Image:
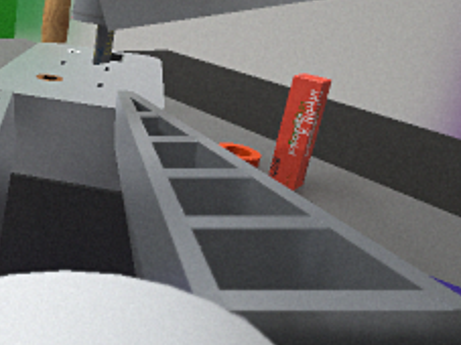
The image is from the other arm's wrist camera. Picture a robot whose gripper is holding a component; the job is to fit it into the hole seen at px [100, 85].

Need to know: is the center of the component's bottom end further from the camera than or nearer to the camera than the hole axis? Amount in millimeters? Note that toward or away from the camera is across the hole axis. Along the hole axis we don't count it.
Unclear from this view: probably between 77 mm nearer and 62 mm nearer. I'd look again from closer, or from another side.

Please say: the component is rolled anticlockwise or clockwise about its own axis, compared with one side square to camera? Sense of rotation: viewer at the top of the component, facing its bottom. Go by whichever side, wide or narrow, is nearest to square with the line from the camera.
clockwise

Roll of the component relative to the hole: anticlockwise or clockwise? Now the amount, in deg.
Can't tell exactly from this view: probably between 51° clockwise and 18° clockwise. I'd look again from closer, or from another side.

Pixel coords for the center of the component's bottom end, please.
(101, 63)

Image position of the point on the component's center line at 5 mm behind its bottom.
(103, 44)

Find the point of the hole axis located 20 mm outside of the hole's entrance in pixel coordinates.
(106, 36)

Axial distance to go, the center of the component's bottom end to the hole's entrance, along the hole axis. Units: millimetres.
23 mm

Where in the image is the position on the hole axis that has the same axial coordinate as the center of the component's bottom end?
(107, 29)

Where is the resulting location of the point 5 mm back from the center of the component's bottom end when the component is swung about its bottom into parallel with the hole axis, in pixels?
(103, 44)

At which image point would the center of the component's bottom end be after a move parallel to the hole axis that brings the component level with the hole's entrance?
(90, 142)
